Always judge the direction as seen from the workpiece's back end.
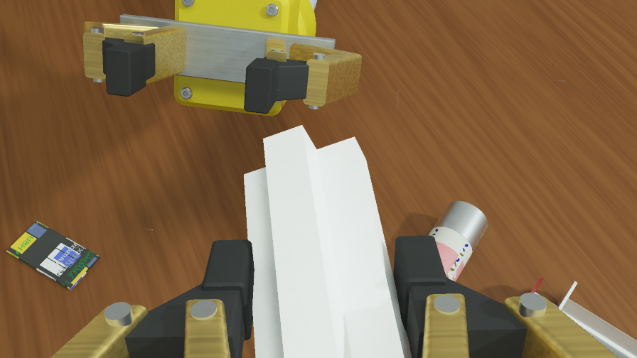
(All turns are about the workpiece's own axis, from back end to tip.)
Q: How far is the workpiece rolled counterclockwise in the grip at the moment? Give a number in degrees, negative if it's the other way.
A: 19.1
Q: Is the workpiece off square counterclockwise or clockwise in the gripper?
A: counterclockwise
